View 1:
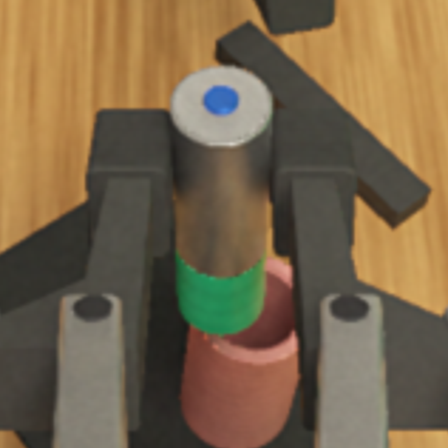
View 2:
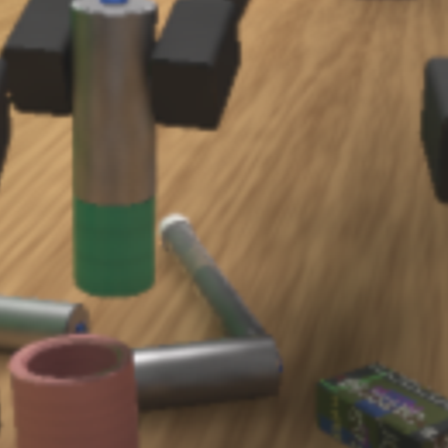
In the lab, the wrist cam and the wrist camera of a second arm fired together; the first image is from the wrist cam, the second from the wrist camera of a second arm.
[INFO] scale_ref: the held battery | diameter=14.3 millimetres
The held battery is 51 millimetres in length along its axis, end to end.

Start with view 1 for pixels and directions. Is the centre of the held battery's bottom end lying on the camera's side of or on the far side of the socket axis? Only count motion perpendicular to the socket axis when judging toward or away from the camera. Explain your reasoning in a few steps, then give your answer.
View 1: tip at (221, 298), socket at (254, 306)
View 2: tip at (114, 282), socket at (71, 357)
Let g be the gap along the axis, d the offset away from view 1's camera, and s the offset to the right in view 1
s ≈ -5.9 mm
In view 1 it looks 0.1 mm out along the axis: 0.49 g + 0.87 d + 0.02 s = 0.1
In view 2 it looks 12.0 mm out along the axis: 0.92 g - 0.33 d + 0.2 s = 12.0
Solving: g = 12.0 mm, d = -6.5 mm
Answer: camera's side
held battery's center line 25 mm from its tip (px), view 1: (221, 209)
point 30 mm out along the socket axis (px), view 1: (274, 213)
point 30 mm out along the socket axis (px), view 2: (58, 191)
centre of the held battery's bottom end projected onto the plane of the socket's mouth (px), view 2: (118, 347)
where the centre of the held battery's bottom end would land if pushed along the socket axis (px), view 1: (215, 332)
